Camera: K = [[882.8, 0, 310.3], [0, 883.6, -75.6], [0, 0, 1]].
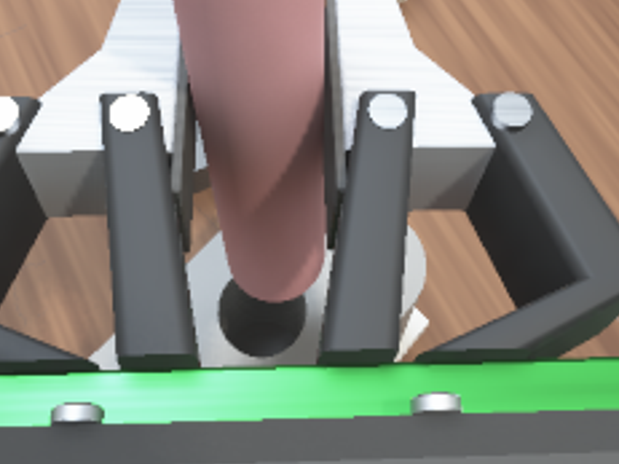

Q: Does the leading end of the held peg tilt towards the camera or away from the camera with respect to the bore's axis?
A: towards
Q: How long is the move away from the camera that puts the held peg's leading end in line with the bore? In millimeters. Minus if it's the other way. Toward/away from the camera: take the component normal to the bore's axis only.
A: -1.2
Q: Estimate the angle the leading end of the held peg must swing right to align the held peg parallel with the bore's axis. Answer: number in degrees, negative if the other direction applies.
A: -3
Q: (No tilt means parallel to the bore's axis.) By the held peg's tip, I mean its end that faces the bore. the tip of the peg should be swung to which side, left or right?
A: left
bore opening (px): [262, 309]
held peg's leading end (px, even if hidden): [276, 255]
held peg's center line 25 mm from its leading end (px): [270, 193]
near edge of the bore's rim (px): [262, 357]
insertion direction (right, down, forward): [-0.04, 0.64, 0.77]
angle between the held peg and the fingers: 93°
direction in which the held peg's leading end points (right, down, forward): [0.01, 0.68, 0.74]
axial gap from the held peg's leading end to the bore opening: 27.7 mm
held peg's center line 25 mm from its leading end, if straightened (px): [277, 201]
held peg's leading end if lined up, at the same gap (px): [261, 263]
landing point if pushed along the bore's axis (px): [275, 302]
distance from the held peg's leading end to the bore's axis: 3.1 mm
